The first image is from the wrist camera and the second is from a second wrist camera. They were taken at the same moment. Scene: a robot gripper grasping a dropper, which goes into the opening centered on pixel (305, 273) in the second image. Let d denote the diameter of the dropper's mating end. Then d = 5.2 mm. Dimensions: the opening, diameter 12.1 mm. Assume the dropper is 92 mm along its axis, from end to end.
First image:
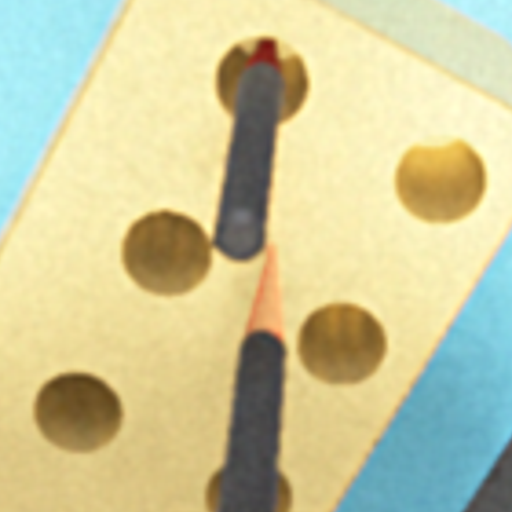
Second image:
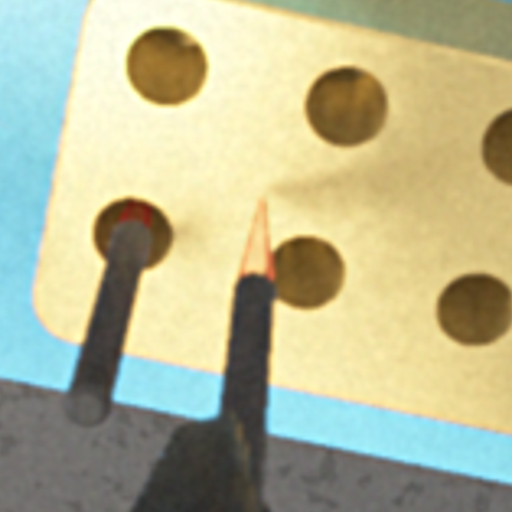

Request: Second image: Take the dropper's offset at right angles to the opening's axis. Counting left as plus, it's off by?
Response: 6.8 mm

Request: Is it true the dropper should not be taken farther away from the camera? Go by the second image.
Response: No
